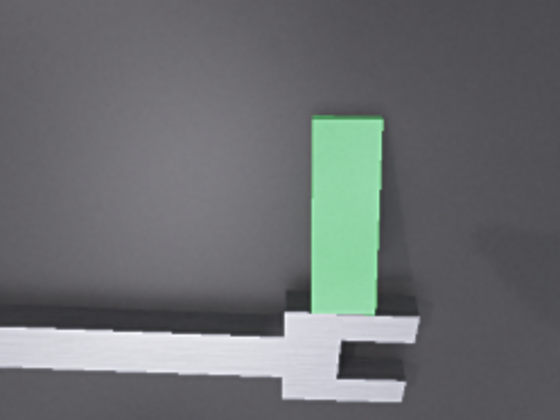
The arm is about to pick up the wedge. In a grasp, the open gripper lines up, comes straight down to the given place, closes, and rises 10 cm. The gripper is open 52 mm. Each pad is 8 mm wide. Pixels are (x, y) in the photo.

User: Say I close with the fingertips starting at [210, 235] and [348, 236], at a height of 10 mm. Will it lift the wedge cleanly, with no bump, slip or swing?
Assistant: No.
